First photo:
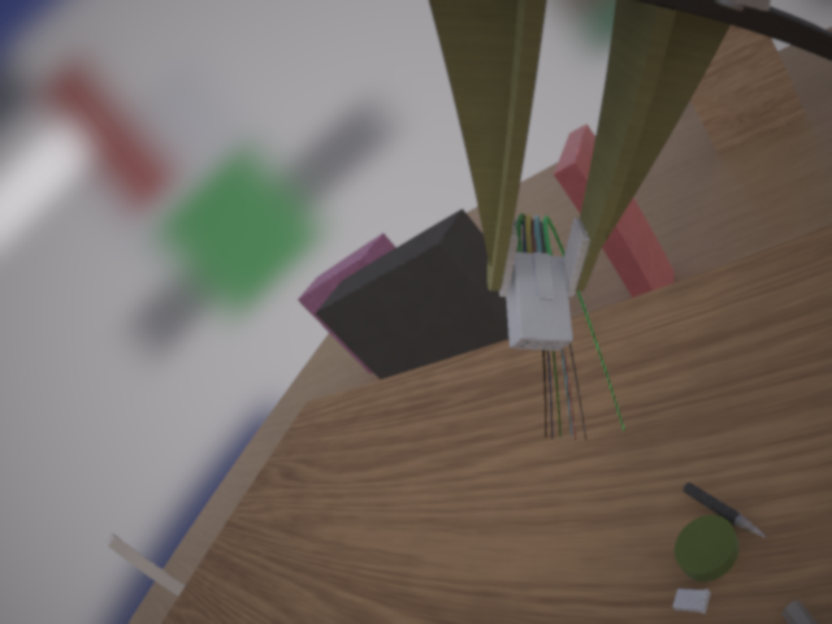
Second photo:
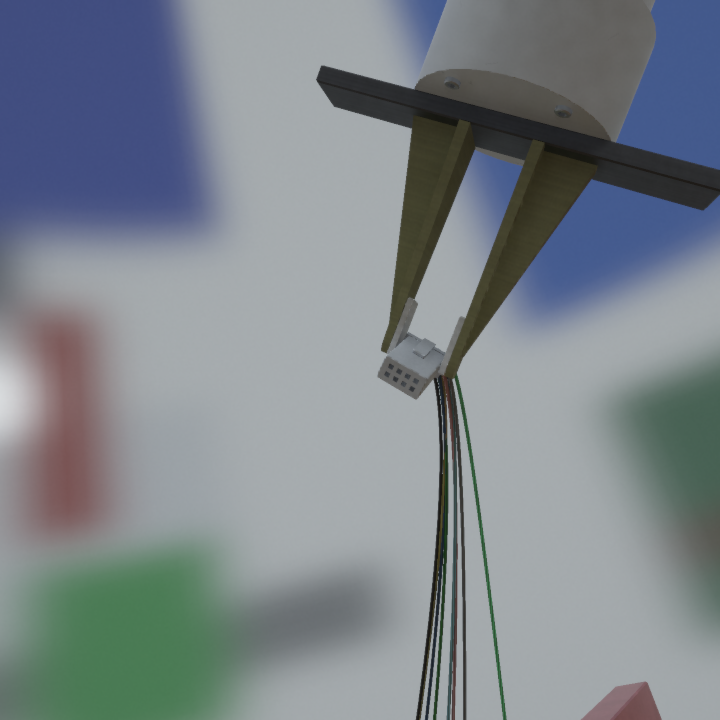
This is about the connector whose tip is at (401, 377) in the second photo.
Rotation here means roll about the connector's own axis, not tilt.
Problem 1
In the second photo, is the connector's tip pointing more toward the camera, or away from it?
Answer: Toward

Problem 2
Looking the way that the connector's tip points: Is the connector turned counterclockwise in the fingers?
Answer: Yes

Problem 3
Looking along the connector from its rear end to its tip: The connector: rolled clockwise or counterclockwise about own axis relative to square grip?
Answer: Counterclockwise

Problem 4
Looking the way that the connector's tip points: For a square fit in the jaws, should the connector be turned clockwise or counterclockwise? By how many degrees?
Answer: 9.5° clockwise

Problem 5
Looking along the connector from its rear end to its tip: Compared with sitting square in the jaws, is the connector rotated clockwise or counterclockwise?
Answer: Counterclockwise
